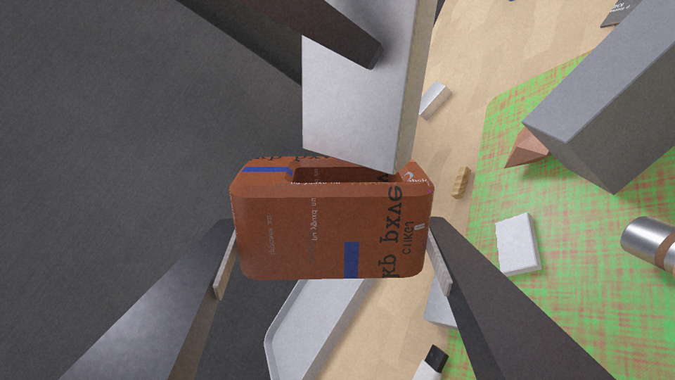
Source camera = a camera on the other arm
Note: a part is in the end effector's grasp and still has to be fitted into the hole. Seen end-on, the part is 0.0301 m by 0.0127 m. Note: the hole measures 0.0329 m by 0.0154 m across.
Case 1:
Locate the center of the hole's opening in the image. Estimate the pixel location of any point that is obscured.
(347, 169)

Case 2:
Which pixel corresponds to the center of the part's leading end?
(355, 154)

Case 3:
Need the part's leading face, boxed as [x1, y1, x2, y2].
[303, 138, 409, 175]

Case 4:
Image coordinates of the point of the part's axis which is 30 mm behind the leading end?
(363, 43)

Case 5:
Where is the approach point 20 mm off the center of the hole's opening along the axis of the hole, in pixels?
(348, 102)

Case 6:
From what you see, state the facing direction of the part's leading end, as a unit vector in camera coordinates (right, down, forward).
[-0.04, 0.87, 0.49]

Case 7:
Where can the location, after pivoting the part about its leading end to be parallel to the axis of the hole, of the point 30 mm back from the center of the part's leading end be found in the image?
(358, 42)

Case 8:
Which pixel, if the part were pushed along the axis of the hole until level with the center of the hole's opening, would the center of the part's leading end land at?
(354, 171)

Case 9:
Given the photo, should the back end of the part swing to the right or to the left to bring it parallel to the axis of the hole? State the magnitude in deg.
Left, 2°

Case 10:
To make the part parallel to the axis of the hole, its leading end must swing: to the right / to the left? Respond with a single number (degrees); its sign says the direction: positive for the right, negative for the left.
2

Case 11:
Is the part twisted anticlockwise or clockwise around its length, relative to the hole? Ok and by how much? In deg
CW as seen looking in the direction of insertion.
Clockwise, 34°

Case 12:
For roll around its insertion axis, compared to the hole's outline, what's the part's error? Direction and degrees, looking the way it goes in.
Clockwise 34°

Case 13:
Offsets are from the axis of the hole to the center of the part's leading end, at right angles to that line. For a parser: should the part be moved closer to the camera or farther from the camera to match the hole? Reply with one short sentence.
It should be moved farther from the camera.

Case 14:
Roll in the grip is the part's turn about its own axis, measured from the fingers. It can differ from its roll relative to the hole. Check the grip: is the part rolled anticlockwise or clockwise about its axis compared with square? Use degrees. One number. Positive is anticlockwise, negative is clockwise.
-29

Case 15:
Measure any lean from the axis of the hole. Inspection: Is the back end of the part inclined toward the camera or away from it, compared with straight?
The back end is inclined 4° toward the camera.

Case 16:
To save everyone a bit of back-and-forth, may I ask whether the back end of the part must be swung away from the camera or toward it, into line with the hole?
Away
